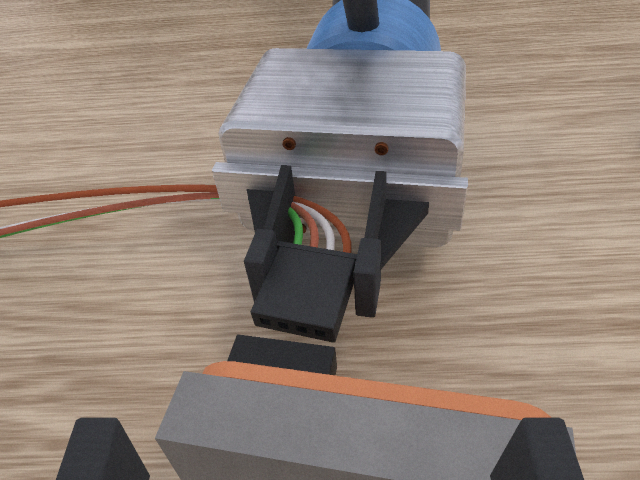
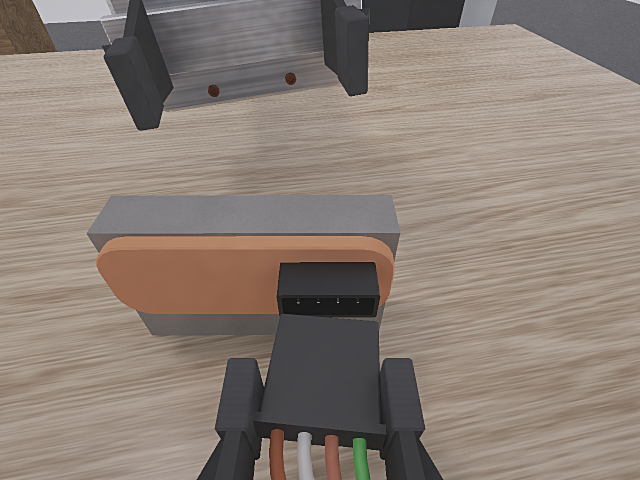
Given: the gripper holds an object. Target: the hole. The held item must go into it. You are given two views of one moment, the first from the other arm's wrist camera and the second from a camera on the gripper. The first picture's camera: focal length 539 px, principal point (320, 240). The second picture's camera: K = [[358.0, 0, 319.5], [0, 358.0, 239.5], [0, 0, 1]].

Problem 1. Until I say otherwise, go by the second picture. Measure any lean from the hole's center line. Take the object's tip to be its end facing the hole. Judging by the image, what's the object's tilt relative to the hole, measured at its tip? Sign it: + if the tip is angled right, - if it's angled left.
5.5°
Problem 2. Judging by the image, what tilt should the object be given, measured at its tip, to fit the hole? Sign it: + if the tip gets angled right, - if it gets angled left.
-5.5°
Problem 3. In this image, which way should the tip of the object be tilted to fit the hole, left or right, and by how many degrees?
Left, 5.5 degrees
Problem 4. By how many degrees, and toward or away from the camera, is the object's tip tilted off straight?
4.5 degrees, away from the camera.
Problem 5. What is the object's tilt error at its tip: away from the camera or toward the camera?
The tip is off by 4.5° away from the camera.
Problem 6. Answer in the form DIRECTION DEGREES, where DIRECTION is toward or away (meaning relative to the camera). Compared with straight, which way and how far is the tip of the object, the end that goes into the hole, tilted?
away 4.5
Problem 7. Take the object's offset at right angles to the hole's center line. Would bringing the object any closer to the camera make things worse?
Yes
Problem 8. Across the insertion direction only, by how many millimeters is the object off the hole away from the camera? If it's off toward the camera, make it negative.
-2 mm
